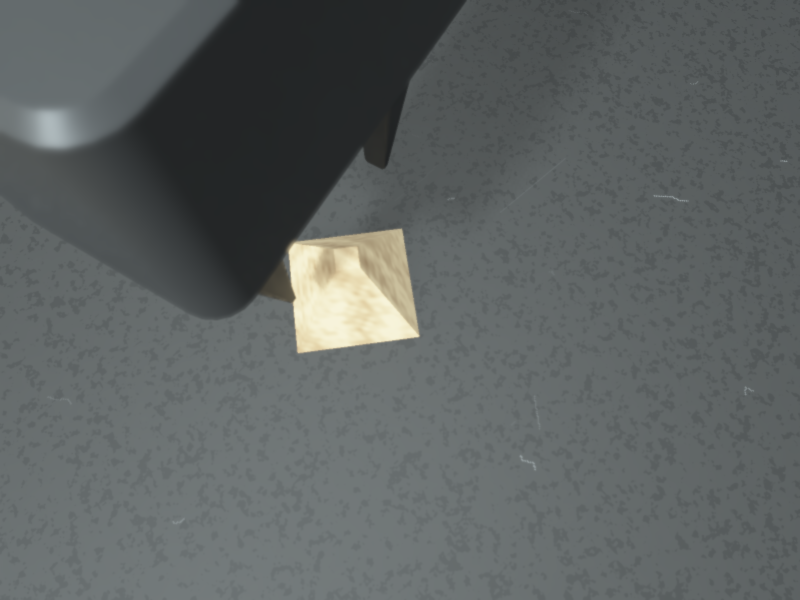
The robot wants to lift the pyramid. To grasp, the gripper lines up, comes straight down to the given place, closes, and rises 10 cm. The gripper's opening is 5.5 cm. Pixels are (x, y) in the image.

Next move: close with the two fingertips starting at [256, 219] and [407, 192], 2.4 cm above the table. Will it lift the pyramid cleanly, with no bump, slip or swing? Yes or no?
No
